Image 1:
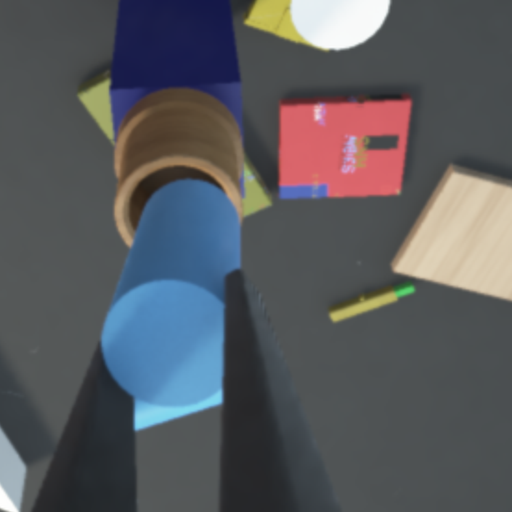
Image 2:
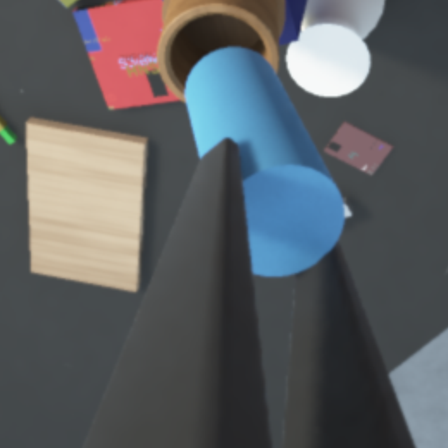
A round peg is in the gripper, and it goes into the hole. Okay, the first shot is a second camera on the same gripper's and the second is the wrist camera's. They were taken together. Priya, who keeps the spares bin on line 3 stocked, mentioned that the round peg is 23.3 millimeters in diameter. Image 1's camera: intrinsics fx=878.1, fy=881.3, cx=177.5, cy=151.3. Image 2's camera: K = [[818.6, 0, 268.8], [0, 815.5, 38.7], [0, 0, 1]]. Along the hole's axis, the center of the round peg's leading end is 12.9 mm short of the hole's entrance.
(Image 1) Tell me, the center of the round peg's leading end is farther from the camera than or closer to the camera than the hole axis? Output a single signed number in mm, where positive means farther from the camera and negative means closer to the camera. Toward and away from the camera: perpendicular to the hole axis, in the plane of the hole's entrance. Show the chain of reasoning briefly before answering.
Image 1: tip at (190, 227), hole at (179, 213)
Image 2: tip at (232, 90), hole at (218, 60)
Let g be the gap along the axis, d the offset away from image 1's camera, and s the offset to the right in image 1
s ≈ 2.7 mm
In image 1 it looks 3.3 mm out along the axis: 0.5 g + 0.86 d - 0.01 s = 3.3
In image 2 it looks 4.4 mm across the axis (right is positive): -0.94 d + 0.33 s = 4.4
Solving: g = 13.1 mm, d = -3.7 mm
Final answer: -3.7

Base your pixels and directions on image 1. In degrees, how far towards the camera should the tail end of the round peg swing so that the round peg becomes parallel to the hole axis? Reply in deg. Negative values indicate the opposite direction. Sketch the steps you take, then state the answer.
If it were straight, the round peg would be seen about 31° from end-on
It's seen about 19° from end-on
Its tail end leans 31 - 19 = 12° closer to the camera, so its tip points farther from the camera
Final answer: -12

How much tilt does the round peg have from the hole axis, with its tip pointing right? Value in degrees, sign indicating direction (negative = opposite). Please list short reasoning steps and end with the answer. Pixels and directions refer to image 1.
Tip at (190, 227)
50 mm back along its center line: (175, 318)
If it were straight, that would be at (193, 369)
The difference has a component of 18.0 px left
At about 5.51 px/mm, that's 18.0 / 5.51 = 3.3 mm
Its tail end leans asin(3.3 / 50) = 4° that way, so its tip points right
Final answer: 4
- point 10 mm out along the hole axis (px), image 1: (179, 234)
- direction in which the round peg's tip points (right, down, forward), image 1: [0.07, -0.24, 0.97]
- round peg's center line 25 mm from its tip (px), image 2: (249, 135)
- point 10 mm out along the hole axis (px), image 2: (215, 78)
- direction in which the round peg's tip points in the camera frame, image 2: [-0.19, -0.34, 0.92]
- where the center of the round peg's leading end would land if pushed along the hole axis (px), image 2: (234, 66)
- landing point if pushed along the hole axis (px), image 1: (189, 200)
